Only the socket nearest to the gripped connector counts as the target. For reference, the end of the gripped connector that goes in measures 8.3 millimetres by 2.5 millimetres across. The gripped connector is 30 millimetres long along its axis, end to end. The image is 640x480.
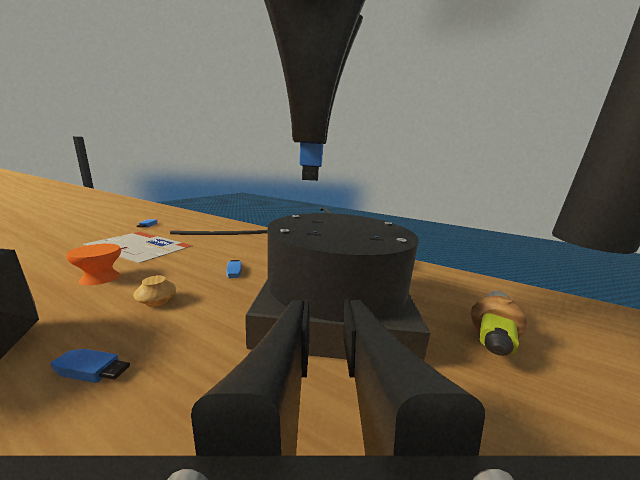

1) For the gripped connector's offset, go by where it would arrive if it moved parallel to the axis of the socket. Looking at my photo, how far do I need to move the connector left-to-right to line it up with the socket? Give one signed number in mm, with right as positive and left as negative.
+3.9 mm
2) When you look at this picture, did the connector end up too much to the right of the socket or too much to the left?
left
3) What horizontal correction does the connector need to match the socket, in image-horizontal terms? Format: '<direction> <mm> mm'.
right 3.9 mm
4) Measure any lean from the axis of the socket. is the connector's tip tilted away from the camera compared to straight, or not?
no
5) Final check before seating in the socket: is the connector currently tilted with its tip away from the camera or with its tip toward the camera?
It is tilted with its tip 6° toward the camera.
